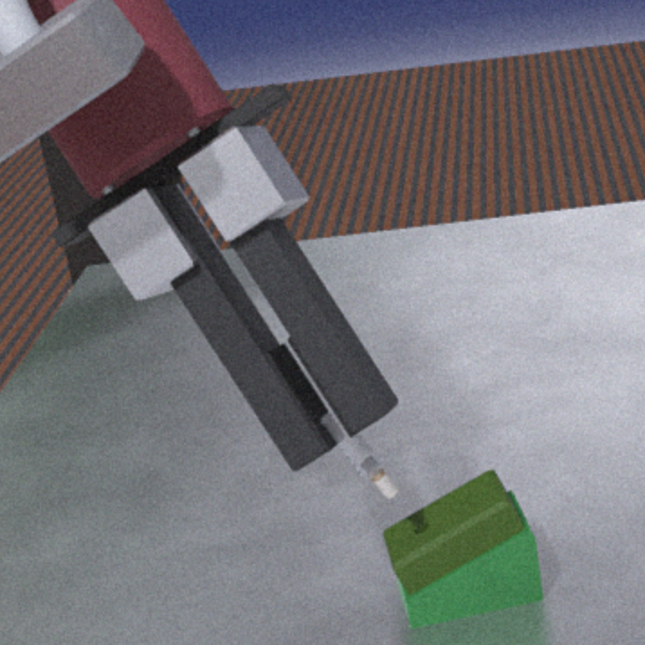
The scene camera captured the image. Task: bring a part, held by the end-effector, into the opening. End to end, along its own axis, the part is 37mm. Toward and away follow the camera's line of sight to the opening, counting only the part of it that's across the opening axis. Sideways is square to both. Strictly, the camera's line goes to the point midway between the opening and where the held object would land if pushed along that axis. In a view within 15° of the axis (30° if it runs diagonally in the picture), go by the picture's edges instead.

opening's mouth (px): [421, 528]
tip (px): [392, 493]
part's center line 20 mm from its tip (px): [359, 451]
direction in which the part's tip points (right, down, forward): [0.54, 0.75, 0.38]
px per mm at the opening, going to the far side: 1.3
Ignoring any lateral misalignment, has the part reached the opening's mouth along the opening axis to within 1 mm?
no
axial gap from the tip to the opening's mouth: 22.7 mm
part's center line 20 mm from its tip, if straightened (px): [364, 448]
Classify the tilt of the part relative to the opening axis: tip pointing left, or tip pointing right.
right
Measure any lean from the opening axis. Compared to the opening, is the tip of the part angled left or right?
Right.
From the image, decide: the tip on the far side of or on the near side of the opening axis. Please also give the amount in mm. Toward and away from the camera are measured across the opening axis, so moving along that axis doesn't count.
10.1 mm to the near side
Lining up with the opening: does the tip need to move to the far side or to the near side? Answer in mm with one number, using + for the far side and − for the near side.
10.1
